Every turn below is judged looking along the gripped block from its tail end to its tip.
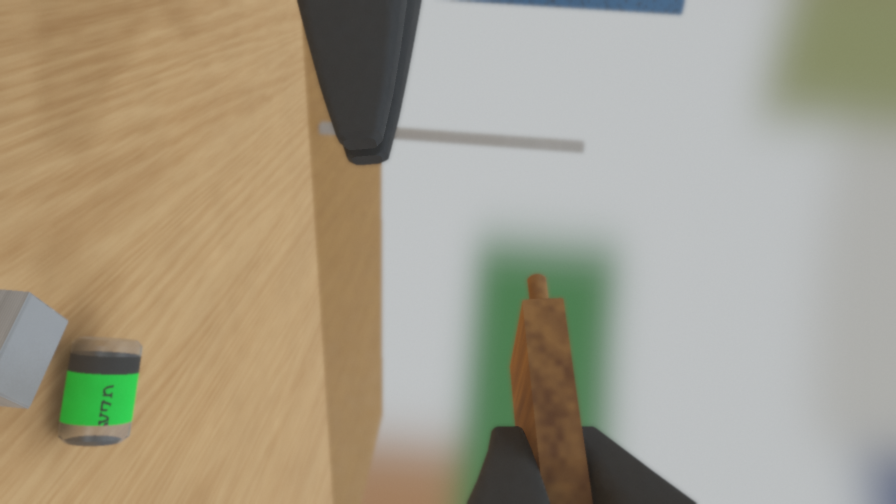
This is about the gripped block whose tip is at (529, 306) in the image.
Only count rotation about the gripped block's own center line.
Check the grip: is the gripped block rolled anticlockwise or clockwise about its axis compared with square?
anticlockwise
